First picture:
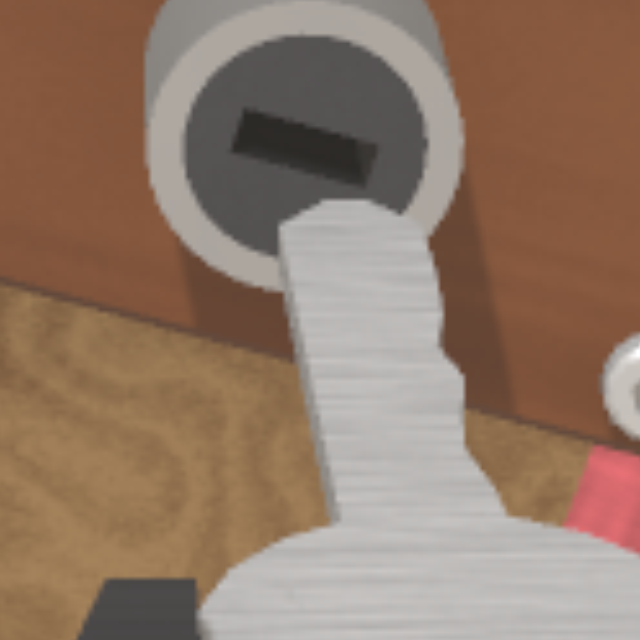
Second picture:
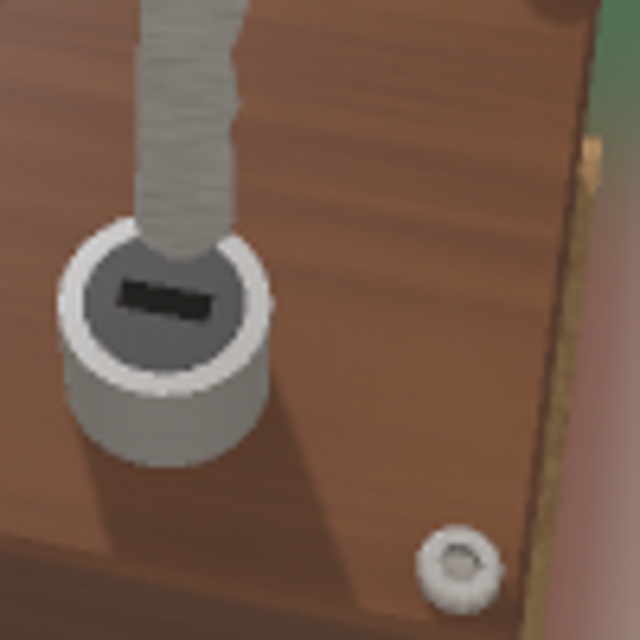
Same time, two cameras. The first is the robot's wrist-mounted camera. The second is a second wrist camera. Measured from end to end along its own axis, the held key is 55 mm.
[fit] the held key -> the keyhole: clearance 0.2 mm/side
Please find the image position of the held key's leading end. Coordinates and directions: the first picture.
[344, 221]

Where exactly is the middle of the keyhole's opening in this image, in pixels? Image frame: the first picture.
[305, 148]

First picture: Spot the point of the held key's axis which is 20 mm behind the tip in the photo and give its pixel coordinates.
[390, 400]

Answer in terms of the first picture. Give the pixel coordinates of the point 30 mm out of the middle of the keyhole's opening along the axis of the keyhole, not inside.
[341, 391]

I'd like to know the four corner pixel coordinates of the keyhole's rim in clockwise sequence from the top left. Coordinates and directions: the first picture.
[244, 107], [380, 144], [365, 188], [229, 151]

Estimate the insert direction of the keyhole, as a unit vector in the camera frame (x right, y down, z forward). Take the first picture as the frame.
[0.00, -0.27, 0.96]

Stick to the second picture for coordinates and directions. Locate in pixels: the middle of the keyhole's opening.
[164, 301]

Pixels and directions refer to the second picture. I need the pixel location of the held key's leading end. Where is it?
[182, 244]

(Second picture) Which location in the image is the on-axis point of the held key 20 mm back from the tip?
[190, 97]

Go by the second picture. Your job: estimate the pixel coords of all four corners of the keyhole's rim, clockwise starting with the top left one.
[121, 278], [214, 295], [207, 324], [114, 306]

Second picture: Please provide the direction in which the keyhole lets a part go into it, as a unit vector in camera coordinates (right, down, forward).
[0.05, 0.69, 0.72]

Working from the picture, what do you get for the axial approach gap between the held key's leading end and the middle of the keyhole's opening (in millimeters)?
8.9

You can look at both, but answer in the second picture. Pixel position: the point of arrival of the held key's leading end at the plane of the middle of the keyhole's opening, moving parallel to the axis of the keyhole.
[184, 305]

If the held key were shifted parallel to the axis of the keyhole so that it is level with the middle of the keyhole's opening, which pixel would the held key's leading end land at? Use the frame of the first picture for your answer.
[333, 157]

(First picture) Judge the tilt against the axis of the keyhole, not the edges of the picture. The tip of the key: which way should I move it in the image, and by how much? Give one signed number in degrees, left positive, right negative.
-2.1°

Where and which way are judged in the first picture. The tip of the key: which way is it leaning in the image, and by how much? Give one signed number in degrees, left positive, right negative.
2.1°

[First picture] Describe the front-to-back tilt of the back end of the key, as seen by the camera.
Leaning away from the camera

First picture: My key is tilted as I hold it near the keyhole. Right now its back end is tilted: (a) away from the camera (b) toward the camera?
a

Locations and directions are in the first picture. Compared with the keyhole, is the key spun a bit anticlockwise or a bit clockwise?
anticlockwise

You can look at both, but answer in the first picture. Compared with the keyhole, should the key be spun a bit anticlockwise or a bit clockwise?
clockwise

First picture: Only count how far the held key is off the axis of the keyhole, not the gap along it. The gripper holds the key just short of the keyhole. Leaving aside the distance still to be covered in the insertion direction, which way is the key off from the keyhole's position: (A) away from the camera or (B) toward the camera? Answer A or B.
A

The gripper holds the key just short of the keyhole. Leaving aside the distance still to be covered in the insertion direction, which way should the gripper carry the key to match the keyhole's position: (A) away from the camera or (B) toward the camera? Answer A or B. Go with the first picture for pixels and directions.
B

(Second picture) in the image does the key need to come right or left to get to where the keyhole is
left

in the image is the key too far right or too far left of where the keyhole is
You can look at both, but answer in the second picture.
too far right
